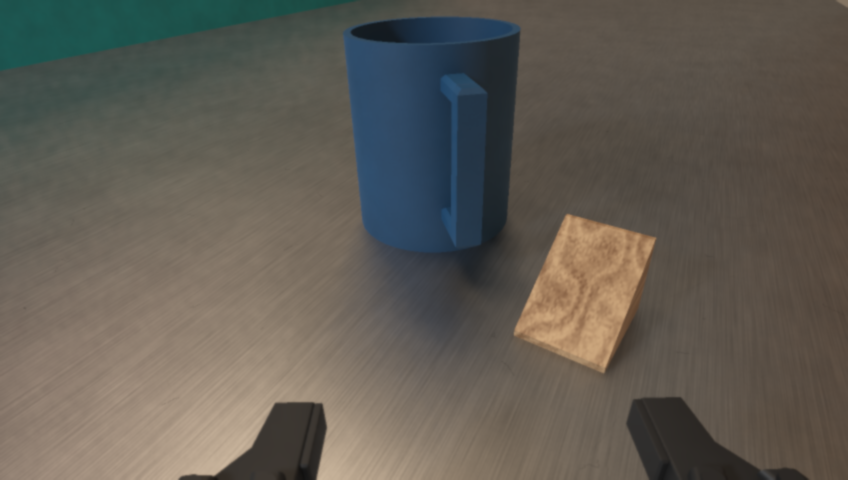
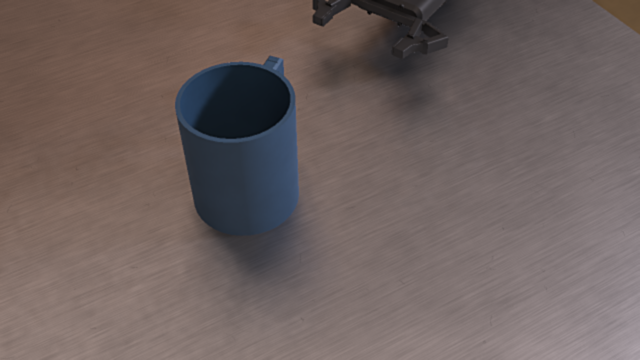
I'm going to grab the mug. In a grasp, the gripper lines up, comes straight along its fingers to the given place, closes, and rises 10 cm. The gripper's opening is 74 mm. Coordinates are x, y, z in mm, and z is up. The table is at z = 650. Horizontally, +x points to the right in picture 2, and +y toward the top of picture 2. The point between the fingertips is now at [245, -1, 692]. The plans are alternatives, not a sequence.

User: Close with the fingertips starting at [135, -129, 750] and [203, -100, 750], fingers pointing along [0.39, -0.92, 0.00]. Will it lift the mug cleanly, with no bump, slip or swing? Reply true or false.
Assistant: false

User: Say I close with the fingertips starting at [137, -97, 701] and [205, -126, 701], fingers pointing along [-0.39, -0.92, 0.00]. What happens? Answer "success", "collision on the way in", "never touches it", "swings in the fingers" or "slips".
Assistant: success

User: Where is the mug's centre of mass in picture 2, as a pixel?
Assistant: [245, 151]
